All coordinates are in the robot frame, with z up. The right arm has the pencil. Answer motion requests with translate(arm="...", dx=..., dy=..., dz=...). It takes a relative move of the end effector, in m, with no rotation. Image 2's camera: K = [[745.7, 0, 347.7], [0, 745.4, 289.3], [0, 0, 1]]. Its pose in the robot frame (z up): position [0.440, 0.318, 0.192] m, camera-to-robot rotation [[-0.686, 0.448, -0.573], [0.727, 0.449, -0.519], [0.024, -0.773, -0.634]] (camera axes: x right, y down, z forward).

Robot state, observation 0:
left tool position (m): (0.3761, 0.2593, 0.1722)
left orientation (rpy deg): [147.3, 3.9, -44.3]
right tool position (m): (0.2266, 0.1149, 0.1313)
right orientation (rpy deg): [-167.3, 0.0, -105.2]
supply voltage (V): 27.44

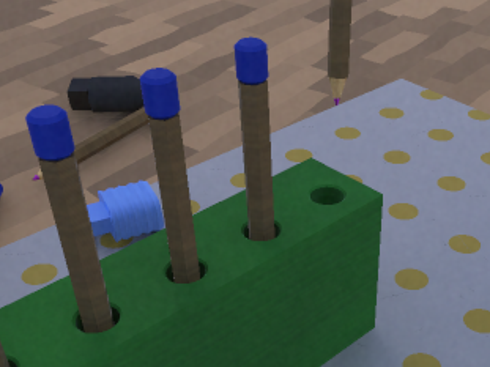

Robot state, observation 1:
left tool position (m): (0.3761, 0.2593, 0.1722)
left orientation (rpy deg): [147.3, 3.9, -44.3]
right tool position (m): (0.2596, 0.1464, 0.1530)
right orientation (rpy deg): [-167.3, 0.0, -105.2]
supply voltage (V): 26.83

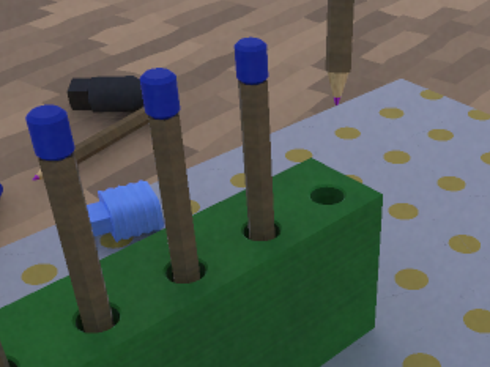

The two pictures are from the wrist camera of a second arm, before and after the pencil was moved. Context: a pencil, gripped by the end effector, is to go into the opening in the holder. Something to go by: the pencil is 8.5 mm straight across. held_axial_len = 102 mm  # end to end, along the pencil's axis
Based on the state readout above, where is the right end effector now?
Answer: (0.2596, 0.1464, 0.1530)
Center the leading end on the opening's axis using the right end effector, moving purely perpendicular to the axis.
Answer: translate(arm="right", dx=0.0155, dy=0.0110, dz=0.0000)
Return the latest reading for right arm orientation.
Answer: [-167.3, 0.0, -105.2]
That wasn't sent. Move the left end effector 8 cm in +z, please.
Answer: translate(arm="left", dx=0.0000, dy=0.0000, dz=0.0800)
